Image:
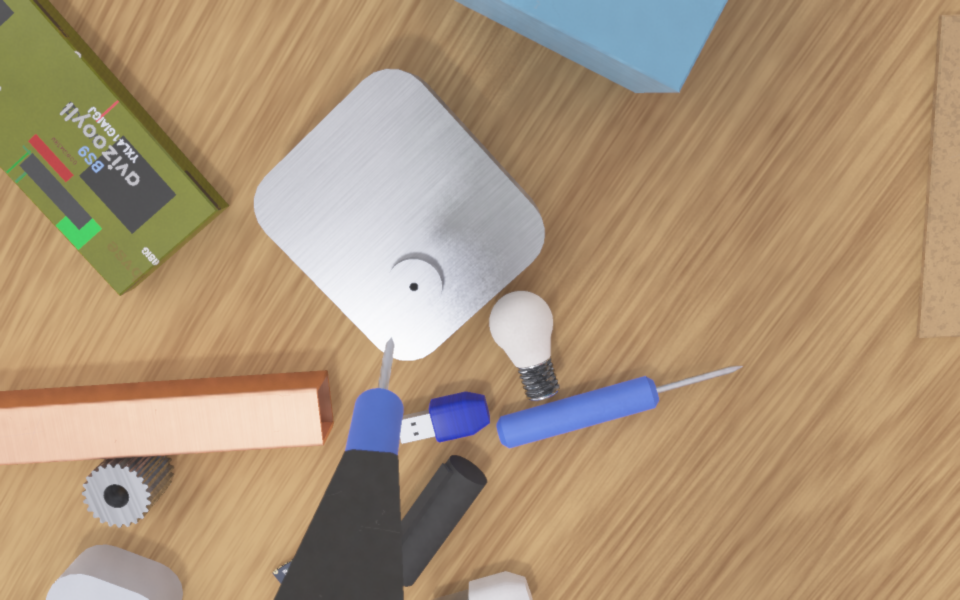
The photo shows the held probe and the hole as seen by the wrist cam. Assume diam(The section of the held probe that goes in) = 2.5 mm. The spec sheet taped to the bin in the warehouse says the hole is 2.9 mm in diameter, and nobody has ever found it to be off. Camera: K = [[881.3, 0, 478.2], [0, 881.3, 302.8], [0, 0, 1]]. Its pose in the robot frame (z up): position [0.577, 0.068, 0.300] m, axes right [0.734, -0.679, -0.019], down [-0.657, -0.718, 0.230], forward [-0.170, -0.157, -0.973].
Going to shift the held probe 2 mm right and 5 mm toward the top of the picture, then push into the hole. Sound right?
Not yet. Swing the held probe's tail end 15° toward the top of the picture, pivoting on its tip. Then make that move, and guide it straight in.
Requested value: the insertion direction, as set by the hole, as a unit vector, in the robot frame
[0.00, 0.00, -1.00]
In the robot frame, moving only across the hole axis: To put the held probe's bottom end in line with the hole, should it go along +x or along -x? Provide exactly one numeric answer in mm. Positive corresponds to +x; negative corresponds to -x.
5
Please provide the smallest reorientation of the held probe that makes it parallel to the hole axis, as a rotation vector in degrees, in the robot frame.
[-12, 10, 0]
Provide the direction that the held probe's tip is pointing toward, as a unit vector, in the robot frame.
[0.17, 0.21, -0.96]
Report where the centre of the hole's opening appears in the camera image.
(413, 286)
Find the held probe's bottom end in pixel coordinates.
(391, 337)
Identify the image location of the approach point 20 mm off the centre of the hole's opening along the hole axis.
(407, 302)
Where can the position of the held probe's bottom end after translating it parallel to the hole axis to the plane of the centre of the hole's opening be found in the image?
(406, 302)
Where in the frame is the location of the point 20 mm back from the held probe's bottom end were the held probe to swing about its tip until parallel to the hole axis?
(381, 360)
